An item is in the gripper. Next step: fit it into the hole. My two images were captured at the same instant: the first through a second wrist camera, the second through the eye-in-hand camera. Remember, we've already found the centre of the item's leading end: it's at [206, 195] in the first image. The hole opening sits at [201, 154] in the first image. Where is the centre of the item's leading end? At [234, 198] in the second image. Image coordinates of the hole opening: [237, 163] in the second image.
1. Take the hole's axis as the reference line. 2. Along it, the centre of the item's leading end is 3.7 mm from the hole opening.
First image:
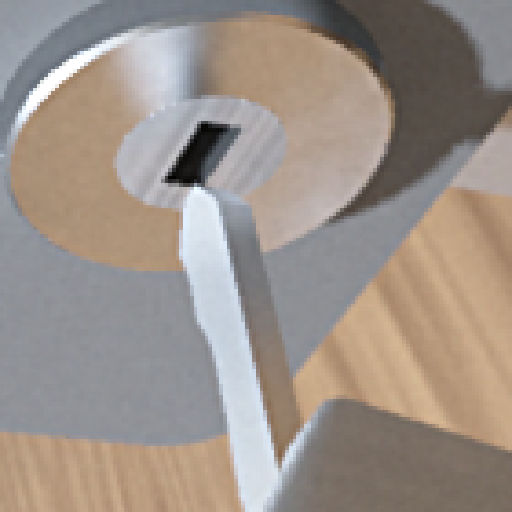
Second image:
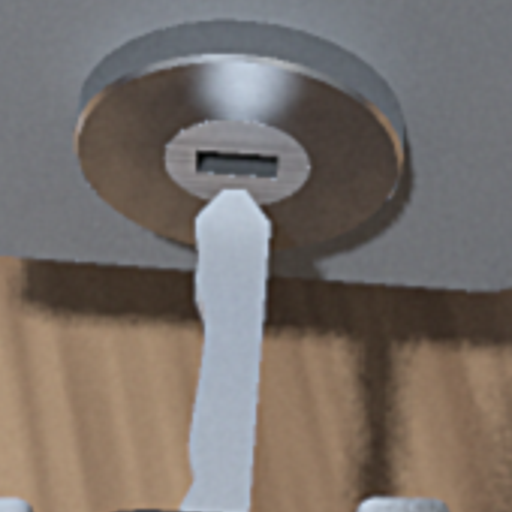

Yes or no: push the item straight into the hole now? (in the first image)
Yes. It's lined up and straight, so push it straight in.
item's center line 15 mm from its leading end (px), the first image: [247, 375]
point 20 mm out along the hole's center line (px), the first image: [255, 393]
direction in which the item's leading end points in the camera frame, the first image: [-0.20, -0.86, 0.48]
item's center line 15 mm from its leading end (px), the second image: [221, 358]
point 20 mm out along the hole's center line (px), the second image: [218, 374]
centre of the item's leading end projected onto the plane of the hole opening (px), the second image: [237, 161]
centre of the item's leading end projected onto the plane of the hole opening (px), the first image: [197, 153]
